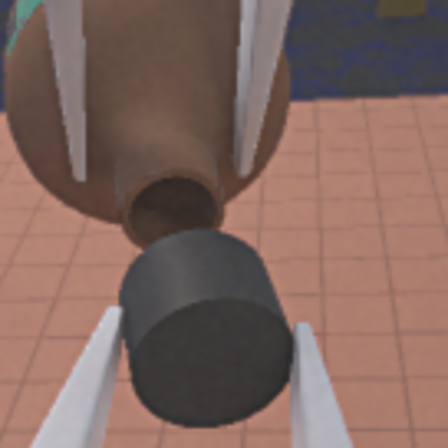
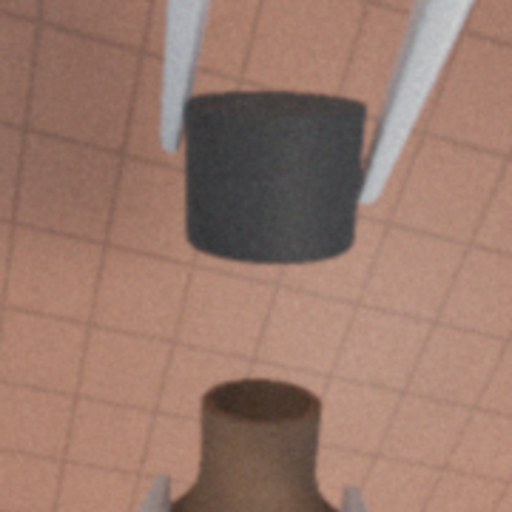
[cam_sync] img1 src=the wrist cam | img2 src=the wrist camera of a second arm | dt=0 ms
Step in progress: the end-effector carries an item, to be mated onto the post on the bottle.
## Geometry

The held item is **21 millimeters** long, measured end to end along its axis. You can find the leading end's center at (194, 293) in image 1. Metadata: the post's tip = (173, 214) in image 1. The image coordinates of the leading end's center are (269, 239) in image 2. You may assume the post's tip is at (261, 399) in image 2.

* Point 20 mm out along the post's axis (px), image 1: (185, 274)
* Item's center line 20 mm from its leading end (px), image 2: (275, 107)
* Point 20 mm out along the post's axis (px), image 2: (267, 292)
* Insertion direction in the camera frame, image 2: [-0.04, 0.89, 0.45]
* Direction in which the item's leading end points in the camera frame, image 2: [-0.02, 0.86, 0.51]
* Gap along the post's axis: 29.9 mm
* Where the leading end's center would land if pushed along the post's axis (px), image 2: (260, 406)
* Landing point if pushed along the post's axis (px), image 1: (174, 200)
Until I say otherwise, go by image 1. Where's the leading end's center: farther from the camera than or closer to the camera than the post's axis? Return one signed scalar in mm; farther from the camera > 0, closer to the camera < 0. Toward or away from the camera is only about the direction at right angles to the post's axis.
-3.2
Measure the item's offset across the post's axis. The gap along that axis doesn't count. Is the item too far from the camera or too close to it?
Too close to the camera, by 3.2 mm.
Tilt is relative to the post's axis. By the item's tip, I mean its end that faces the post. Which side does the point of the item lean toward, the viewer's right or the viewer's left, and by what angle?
The viewer's left, 2°
